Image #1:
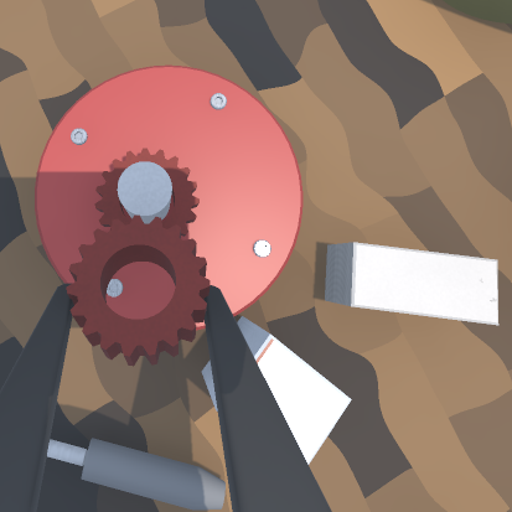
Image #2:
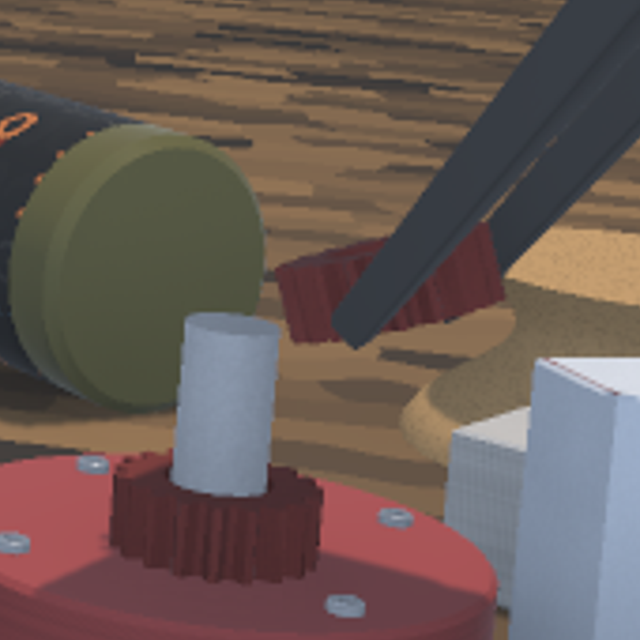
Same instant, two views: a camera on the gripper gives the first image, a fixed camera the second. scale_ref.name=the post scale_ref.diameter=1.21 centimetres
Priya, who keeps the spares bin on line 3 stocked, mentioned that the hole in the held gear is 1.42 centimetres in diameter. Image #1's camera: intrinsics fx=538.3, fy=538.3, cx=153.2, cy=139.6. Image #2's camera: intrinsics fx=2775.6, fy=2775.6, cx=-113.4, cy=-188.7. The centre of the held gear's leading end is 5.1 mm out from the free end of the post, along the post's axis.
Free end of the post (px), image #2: (232, 324)
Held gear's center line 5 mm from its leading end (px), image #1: (139, 287)

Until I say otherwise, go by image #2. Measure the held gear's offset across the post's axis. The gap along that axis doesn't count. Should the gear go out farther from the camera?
Yes

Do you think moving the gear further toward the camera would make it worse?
Yes
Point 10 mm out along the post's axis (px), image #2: (239, 246)
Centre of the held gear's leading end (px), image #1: (141, 295)
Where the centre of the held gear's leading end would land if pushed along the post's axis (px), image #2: (394, 360)
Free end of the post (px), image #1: (144, 188)
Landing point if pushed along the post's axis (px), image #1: (142, 293)
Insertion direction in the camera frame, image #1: [0.01, 0.22, 0.97]

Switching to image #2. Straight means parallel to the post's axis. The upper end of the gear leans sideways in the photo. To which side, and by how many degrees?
Left, 19°

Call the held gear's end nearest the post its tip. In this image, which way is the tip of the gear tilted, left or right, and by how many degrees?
Right, 19 degrees
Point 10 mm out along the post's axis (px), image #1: (143, 181)
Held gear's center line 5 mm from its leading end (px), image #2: (388, 279)
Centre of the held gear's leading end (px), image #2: (398, 319)

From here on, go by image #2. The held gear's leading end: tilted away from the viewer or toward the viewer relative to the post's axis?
Toward

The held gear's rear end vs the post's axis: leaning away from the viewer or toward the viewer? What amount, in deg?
Away, 6°

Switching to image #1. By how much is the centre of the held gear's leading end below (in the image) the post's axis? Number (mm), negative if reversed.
+22

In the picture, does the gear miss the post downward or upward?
It misses downward in the picture.
